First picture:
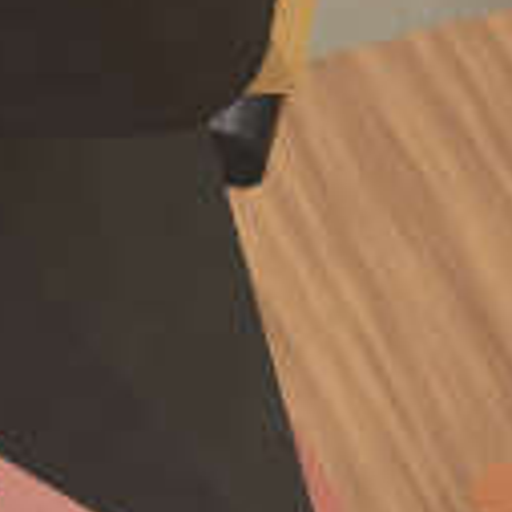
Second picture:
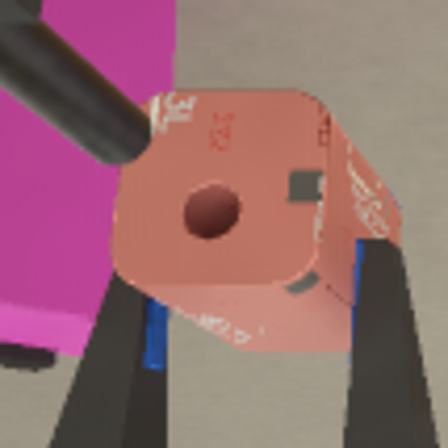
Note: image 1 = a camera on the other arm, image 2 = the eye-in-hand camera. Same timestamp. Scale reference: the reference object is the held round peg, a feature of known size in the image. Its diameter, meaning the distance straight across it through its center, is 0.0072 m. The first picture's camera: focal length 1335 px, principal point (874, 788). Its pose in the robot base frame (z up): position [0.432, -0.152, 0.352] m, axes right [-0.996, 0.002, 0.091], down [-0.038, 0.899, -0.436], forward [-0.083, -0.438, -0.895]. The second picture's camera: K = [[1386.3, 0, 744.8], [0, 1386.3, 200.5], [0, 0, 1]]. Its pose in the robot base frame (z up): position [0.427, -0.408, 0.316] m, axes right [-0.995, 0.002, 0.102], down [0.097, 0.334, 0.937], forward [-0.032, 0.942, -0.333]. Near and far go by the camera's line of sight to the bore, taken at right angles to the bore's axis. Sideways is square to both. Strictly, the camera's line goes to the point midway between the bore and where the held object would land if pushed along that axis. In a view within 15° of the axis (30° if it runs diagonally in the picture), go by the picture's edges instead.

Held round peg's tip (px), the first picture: (227, 159)
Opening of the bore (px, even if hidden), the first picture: (142, 428)
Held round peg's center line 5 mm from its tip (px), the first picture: (237, 124)
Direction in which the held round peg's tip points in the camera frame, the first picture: [0.00, 0.91, -0.42]
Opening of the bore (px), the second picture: (211, 210)
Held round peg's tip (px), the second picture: (119, 135)
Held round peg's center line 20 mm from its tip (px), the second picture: (29, 60)
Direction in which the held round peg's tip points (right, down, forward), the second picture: [0.00, 0.31, 0.95]
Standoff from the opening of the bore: 32.5 mm
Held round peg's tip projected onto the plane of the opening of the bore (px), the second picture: (226, 223)
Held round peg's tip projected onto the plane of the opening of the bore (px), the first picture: (156, 415)
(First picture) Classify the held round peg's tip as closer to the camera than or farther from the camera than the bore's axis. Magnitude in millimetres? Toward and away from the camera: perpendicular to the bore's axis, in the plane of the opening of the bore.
Closer, 2.6 mm
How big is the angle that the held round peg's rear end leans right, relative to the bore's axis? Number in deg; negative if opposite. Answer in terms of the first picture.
0
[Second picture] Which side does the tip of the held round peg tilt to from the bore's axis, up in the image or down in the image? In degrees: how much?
0°
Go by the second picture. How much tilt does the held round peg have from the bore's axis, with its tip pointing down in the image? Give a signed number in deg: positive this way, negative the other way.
0
